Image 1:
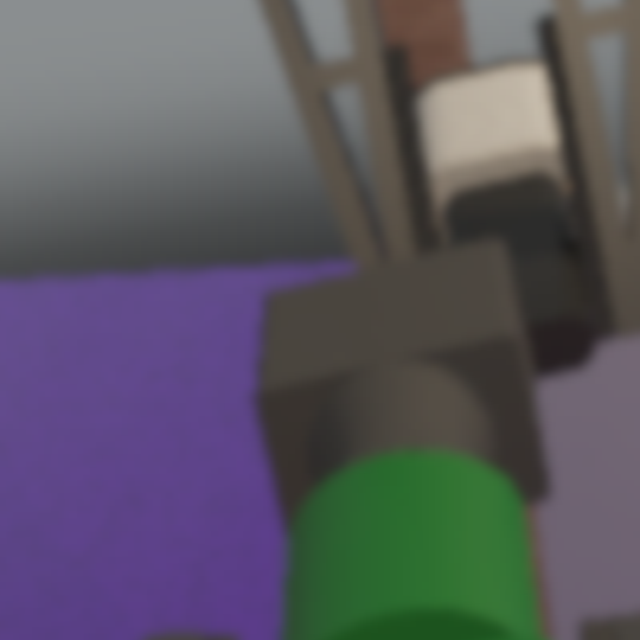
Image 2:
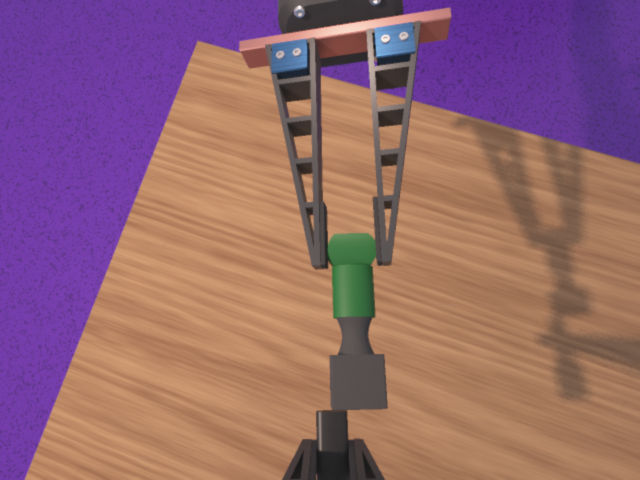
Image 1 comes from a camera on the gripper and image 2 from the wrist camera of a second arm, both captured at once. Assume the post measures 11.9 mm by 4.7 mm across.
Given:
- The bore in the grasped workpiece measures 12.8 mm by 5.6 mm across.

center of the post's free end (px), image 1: (526, 354)
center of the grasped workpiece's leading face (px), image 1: (399, 338)
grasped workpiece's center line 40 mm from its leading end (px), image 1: (408, 601)
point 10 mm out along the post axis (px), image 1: (534, 409)
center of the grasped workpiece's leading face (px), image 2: (358, 407)
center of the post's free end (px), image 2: (331, 410)
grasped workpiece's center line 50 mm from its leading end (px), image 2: (352, 273)
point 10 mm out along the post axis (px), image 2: (331, 382)
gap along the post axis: 1.5 mm
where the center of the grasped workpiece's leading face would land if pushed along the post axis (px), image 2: (358, 411)
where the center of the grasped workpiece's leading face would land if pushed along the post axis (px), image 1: (399, 330)
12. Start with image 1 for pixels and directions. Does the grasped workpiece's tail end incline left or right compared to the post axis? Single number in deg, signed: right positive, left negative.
0.0
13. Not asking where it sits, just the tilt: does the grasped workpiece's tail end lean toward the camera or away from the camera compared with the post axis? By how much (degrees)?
0.0 degrees
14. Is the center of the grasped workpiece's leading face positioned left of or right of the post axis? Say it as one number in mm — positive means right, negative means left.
-10.2
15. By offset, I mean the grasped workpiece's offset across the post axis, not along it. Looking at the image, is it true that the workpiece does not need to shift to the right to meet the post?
No
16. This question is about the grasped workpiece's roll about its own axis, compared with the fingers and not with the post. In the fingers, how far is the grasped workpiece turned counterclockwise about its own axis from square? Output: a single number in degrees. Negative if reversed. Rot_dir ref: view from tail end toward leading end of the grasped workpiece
10.9
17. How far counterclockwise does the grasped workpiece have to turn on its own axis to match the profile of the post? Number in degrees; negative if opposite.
-0.1
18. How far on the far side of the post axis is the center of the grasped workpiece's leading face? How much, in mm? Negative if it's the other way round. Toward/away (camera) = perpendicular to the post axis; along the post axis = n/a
-2.9
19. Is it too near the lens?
Yes
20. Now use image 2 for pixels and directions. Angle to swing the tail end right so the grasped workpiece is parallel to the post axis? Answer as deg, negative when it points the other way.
0.0
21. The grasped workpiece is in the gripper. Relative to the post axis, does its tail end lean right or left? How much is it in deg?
0.0 degrees
